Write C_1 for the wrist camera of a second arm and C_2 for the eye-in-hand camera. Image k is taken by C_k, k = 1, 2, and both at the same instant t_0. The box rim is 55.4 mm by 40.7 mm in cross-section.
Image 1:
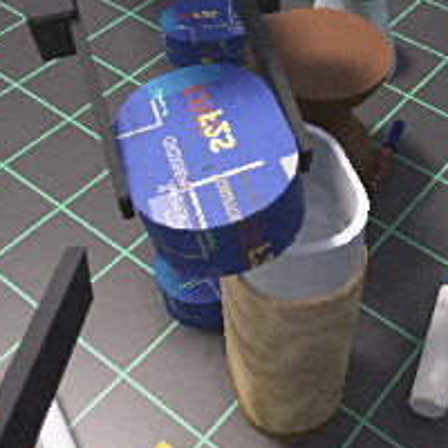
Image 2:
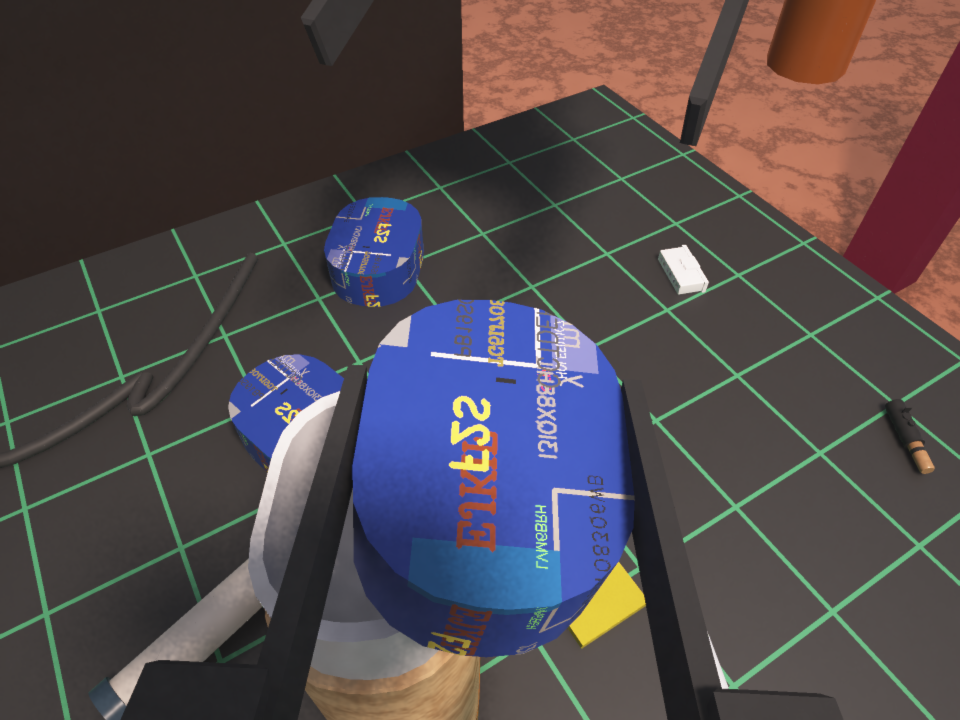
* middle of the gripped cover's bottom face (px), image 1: (218, 192)
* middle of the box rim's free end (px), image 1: (291, 182)
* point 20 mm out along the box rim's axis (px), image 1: (293, 134)
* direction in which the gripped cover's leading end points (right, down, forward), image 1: [0.10, 0.56, 0.82]
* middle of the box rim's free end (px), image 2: (363, 497)
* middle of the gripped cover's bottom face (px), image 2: (479, 494)
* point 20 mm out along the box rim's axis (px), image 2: (349, 443)
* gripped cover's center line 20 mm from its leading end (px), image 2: (494, 438)
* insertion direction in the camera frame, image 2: [0.00, 0.64, 0.77]
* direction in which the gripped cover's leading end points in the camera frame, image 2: [-0.14, 0.63, 0.77]
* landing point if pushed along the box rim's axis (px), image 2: (479, 502)
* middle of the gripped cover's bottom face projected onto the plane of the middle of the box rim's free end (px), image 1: (219, 199)
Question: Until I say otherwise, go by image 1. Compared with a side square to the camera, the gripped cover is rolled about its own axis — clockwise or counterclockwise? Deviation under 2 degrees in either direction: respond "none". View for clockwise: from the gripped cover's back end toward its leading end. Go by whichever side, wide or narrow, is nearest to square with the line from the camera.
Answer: counterclockwise
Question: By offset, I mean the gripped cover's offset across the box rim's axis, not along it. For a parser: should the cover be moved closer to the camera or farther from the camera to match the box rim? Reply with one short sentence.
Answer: It should be moved farther from the camera.
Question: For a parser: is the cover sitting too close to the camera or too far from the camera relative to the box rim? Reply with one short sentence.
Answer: It is too close to the camera.
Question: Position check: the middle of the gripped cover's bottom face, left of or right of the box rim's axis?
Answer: left
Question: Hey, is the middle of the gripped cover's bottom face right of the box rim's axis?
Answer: no
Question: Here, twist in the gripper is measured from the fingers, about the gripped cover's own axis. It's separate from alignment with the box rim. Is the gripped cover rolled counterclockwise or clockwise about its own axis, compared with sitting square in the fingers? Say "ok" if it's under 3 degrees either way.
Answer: ok
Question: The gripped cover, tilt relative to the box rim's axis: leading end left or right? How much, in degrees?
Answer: right, 7.4 degrees
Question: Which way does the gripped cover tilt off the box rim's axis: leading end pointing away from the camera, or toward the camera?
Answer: away
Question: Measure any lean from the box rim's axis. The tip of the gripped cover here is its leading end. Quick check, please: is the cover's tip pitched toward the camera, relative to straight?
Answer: No
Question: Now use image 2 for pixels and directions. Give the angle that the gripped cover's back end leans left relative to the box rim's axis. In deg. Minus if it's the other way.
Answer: -7.6
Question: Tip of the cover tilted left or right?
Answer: Left
